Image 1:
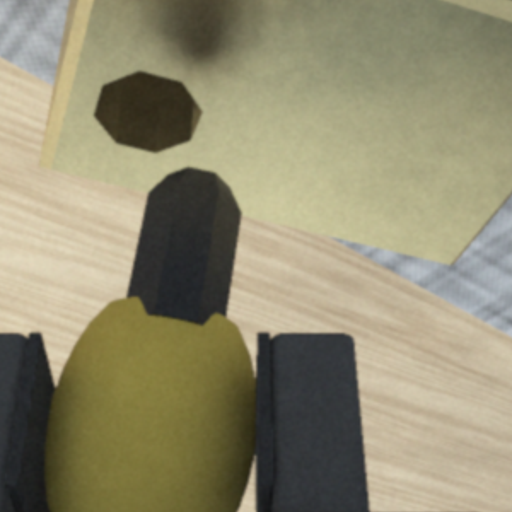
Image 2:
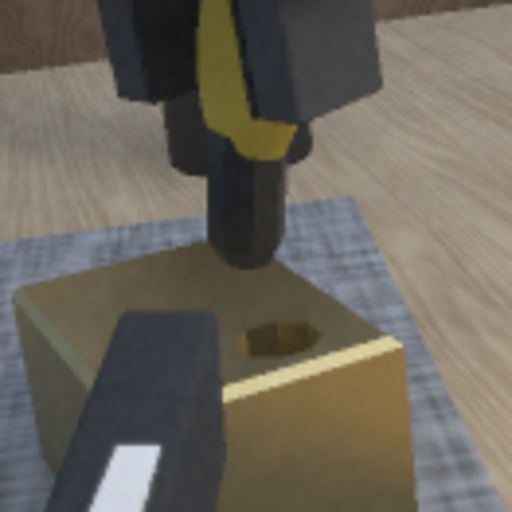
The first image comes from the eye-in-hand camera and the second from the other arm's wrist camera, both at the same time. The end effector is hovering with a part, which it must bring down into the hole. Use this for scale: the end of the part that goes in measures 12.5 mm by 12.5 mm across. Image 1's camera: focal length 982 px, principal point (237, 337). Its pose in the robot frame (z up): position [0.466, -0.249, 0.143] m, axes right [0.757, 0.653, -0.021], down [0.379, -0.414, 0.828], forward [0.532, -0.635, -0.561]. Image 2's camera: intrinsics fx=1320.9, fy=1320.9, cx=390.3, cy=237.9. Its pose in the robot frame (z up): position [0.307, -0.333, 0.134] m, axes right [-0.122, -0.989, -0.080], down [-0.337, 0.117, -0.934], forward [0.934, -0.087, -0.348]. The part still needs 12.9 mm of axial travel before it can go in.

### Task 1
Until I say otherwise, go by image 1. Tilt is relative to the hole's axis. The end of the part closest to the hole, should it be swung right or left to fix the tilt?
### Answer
It should be swung left.

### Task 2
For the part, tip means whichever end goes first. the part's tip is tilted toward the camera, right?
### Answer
yes

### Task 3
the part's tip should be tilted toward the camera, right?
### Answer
no

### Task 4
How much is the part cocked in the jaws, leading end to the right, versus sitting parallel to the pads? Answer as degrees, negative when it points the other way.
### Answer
7

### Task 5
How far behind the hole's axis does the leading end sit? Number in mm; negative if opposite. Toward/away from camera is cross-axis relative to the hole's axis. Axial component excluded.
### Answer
0.4
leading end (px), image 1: (197, 188)
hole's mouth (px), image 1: (147, 113)
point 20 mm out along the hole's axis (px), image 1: (136, 221)
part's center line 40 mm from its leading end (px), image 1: (147, 464)
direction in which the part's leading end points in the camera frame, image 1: [0.12, -0.87, 0.48]
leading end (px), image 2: (246, 259)
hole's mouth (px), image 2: (278, 339)
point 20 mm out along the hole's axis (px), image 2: (265, 231)
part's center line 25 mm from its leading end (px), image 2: (248, 121)
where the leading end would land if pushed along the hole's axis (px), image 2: (254, 327)
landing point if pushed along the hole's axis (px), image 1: (201, 121)

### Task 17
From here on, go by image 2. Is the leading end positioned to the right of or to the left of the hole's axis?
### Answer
left

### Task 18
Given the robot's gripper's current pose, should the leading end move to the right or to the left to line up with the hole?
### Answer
right
